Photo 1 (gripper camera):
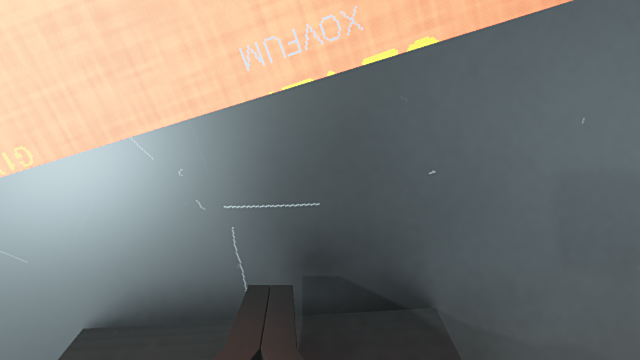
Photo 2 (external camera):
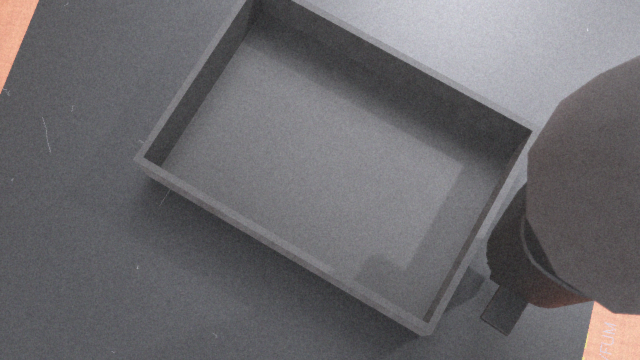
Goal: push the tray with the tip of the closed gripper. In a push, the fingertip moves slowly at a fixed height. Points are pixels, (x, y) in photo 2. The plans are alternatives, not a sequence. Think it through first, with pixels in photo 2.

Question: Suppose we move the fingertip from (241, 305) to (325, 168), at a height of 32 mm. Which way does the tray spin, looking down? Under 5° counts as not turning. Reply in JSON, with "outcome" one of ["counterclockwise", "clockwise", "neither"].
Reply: Center of mass: (337, 156)
The line of the push goes through the center of mass.
That leaves almost no lever to turn it.
Answer: {"outcome": "neither"}

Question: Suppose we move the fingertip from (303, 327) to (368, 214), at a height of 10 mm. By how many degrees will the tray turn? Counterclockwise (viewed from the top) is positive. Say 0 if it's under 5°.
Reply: Center of mass: (337, 156)
Looking along the push, its line passes 33 mm right of the center of mass.
Pushing on the right turns it counterclockwise.
Answer: 17

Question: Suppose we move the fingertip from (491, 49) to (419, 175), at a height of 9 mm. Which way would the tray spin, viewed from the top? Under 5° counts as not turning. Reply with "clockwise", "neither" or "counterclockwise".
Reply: Center of mass: (337, 156)
Looking along the push, its line passes 47 mm left of the center of mass.
Pushing on the left turns it clockwise.
Answer: clockwise

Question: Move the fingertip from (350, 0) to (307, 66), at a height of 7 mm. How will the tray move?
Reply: Center of mass: (337, 156)
Looking along the push, its line passes 46 mm right of the center of mass.
Pushing on the right turns it counterclockwise.
Answer: It slides, and turns counterclockwise by about 15° (seen from above).

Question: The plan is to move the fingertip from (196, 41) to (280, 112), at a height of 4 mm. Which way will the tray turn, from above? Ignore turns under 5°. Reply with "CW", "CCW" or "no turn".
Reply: Center of mass: (337, 156)
The line of the push goes through the center of mass.
That leaves almost no lever to turn it.
Answer: no turn

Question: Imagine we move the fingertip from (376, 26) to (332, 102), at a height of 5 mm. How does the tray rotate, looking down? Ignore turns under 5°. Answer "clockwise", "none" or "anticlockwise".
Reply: Center of mass: (337, 156)
Looking along the push, its line passes 19 mm right of the center of mass.
Pushing on the right turns it counterclockwise.
Answer: anticlockwise

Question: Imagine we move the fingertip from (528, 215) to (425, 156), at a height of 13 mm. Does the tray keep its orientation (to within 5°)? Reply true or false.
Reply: Center of mass: (337, 156)
Looking along the push, its line passes 26 mm right of the center of mass.
Pushing on the right turns it counterclockwise.
Answer: false

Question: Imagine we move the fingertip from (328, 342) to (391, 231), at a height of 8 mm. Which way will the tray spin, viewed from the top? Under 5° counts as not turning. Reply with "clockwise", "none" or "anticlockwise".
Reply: Center of mass: (337, 156)
Looking along the push, its line passes 48 mm right of the center of mass.
Pushing on the right turns it counterclockwise.
Answer: anticlockwise
